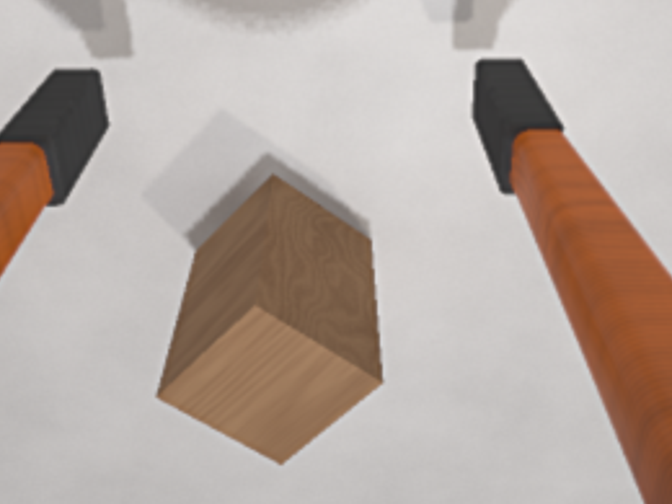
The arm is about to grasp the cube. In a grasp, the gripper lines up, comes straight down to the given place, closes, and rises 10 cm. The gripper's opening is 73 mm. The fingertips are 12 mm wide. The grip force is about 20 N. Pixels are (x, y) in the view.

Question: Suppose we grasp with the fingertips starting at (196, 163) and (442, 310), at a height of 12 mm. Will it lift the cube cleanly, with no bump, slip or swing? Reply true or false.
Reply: true
